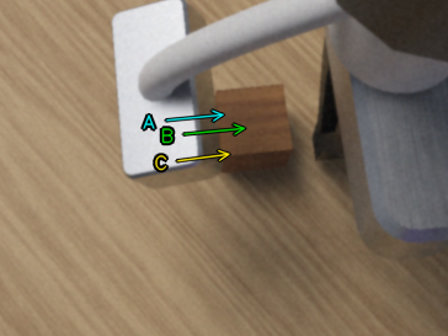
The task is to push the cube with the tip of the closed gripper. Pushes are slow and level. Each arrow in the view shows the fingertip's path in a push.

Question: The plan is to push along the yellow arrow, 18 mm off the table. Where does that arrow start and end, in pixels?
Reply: From (177, 160) to (228, 154)

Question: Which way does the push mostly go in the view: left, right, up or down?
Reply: right

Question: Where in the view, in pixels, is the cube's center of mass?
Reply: (251, 129)

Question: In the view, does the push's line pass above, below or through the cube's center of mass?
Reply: Below it

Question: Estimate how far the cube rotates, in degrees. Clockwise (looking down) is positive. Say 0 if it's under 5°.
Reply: -15
